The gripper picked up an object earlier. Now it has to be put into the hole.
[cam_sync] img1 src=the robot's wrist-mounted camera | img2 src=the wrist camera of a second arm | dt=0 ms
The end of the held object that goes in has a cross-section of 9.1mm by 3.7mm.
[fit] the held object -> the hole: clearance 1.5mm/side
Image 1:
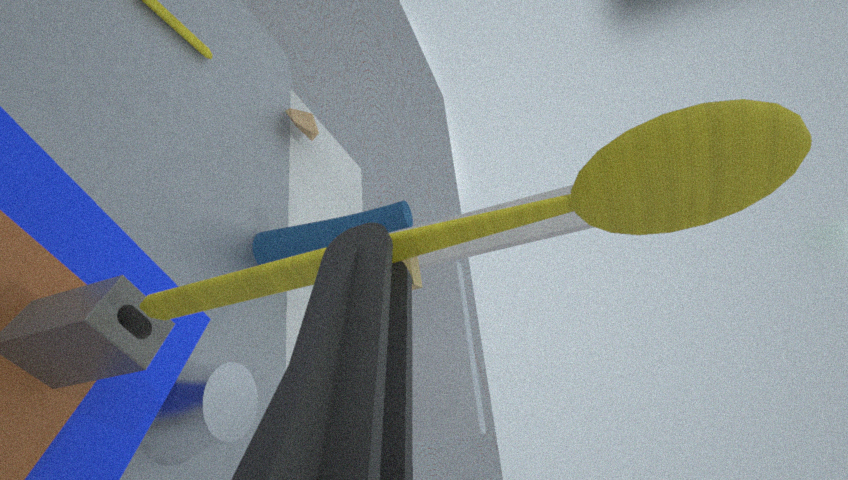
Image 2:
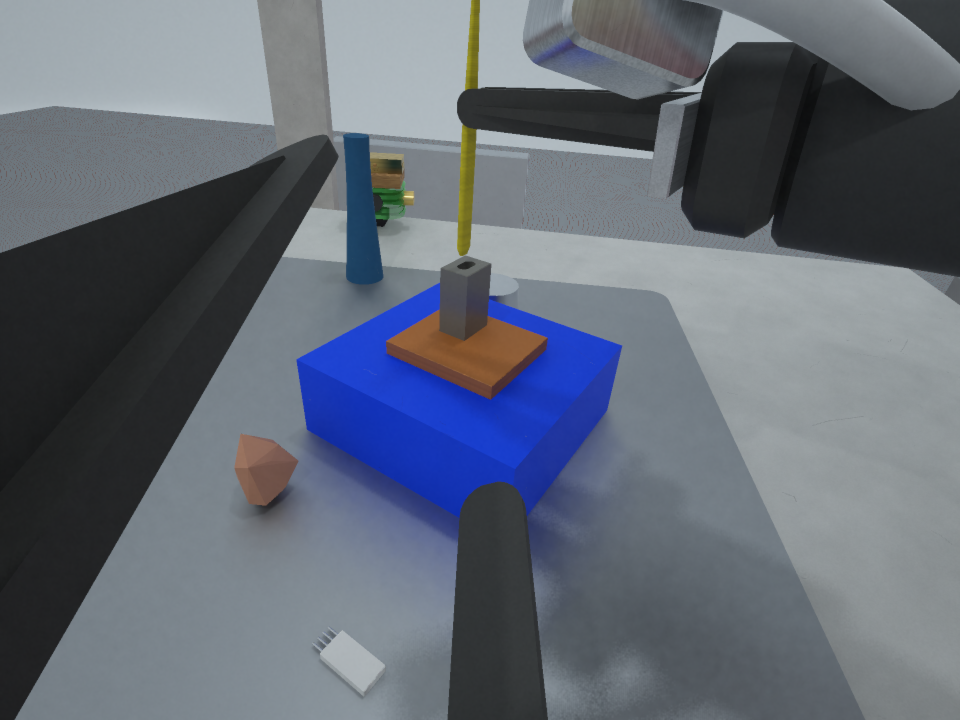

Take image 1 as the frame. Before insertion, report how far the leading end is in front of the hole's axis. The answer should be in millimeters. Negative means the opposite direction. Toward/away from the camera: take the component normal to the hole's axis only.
1
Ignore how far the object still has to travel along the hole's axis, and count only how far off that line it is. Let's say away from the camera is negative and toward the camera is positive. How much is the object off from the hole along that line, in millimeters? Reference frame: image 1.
+1 mm
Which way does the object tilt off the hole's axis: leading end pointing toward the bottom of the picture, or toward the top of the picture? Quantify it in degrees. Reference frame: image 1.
0°
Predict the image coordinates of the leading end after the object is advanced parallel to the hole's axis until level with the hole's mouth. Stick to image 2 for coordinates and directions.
(462, 266)
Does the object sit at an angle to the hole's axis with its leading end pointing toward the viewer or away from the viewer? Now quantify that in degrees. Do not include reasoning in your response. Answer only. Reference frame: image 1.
away, 1°
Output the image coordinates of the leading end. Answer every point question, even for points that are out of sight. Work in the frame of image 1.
(147, 310)
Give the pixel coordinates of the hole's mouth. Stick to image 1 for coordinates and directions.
(135, 322)
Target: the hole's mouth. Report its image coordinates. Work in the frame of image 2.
(466, 265)
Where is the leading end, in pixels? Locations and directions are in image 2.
(463, 254)
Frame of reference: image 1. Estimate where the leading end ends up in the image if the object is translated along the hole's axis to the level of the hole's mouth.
(128, 314)
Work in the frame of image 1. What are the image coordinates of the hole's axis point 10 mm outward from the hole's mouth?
(162, 315)
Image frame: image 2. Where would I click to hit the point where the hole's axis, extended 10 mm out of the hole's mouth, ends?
(467, 247)
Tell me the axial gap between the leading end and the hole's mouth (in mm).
7 mm
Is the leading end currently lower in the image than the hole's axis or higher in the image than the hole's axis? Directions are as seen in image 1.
higher
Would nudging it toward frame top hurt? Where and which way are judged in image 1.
Yes
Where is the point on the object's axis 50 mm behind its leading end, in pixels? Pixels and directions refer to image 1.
(297, 272)
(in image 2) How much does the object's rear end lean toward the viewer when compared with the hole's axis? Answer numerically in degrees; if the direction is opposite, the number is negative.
1
